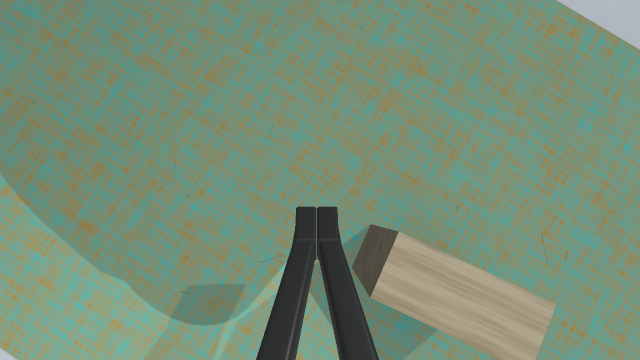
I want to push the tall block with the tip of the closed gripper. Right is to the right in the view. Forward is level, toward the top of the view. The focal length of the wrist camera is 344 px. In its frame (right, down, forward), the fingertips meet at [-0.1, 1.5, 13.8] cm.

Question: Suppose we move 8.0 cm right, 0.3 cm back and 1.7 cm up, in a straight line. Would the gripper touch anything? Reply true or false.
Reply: true
